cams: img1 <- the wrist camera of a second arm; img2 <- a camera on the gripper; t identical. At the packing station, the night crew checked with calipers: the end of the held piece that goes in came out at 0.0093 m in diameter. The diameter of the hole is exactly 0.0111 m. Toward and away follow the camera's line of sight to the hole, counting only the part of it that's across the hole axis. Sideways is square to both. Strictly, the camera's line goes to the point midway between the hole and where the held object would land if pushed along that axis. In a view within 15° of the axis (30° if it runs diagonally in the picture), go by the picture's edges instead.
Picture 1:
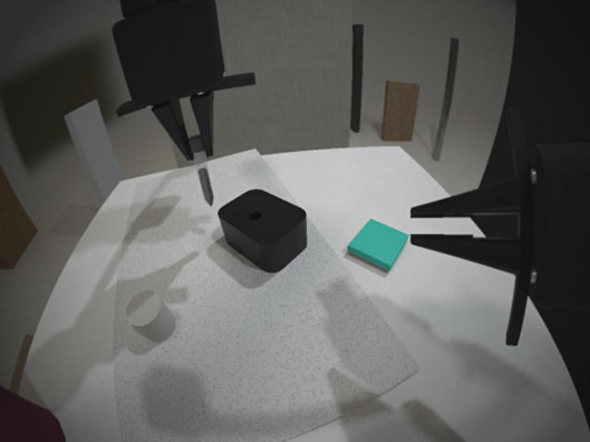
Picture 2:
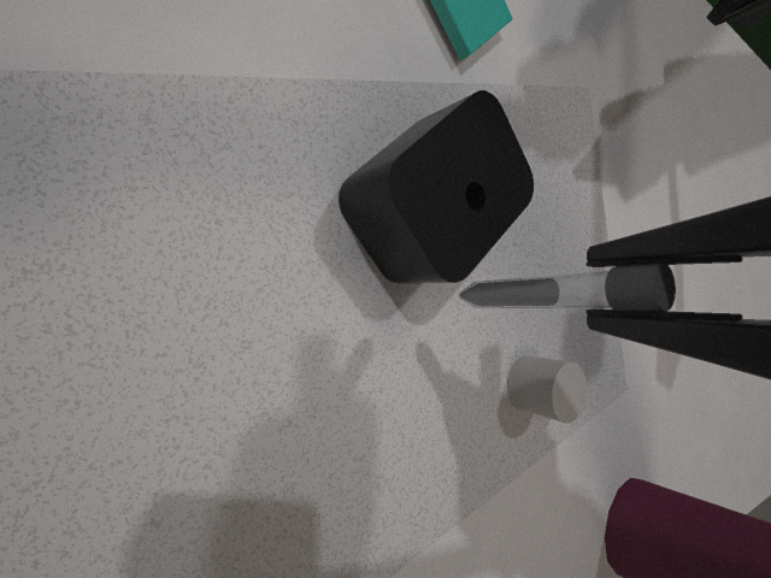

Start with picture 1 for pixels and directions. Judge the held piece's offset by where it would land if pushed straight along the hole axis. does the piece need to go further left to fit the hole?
no
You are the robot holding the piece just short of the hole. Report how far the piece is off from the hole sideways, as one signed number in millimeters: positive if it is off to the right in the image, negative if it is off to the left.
-34.6 mm
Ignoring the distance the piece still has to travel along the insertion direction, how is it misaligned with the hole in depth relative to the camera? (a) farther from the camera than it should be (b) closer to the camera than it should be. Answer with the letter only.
a
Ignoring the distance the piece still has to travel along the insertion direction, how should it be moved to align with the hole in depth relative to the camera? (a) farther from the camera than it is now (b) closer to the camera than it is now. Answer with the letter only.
b
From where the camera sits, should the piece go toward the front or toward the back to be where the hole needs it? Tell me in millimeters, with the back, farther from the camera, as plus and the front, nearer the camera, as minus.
-22.1 mm
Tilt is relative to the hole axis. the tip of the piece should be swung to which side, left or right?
right
